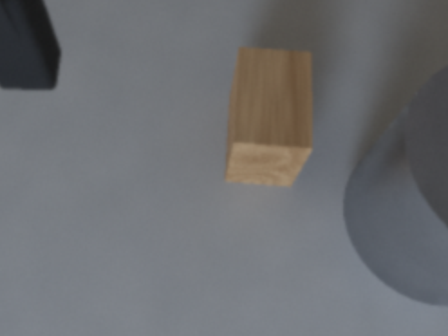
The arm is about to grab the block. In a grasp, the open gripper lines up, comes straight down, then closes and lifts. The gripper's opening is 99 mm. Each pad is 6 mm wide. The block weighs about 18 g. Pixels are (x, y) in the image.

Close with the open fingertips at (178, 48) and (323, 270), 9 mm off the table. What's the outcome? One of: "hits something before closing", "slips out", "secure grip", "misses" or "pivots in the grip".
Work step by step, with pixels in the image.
Way in: clear.
The fingers overlap it by 26 mm from their tips.
They meet a corner or a slope.
That's too steep for friction to hold.
Answer: slips out
